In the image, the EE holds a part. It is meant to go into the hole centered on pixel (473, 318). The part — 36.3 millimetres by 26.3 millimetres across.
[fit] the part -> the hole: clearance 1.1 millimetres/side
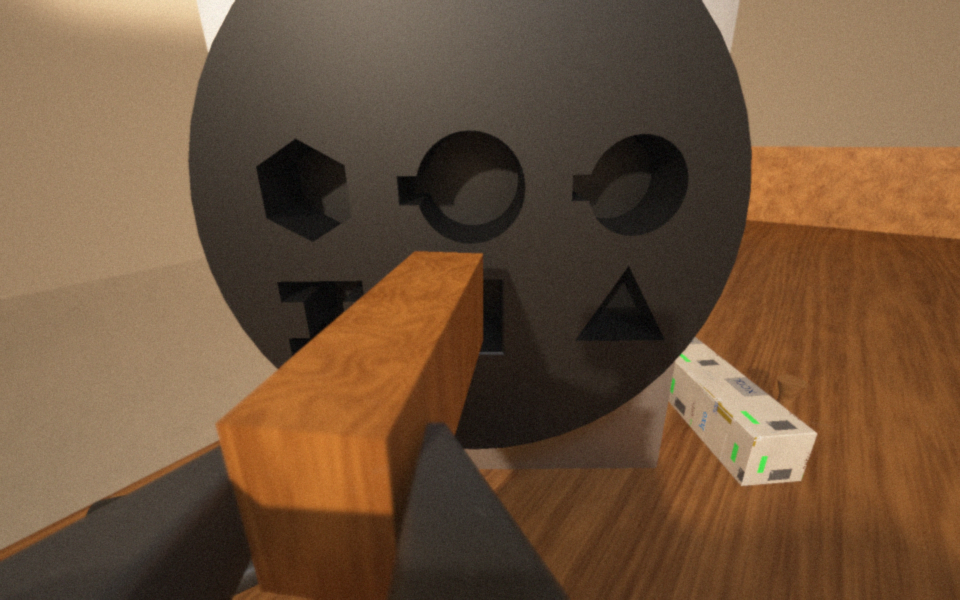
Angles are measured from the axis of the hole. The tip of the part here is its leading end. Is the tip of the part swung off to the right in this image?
Yes.
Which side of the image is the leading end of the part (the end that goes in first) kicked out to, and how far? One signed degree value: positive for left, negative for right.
-7°
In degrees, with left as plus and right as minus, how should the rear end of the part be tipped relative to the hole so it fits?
-7°
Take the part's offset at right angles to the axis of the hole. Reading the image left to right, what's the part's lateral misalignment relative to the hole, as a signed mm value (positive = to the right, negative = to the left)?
-11 mm
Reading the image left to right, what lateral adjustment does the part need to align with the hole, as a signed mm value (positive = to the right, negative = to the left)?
+11 mm
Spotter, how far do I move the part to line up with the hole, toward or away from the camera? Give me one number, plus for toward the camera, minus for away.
-23 mm
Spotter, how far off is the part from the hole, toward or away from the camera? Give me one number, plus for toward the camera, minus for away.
+23 mm
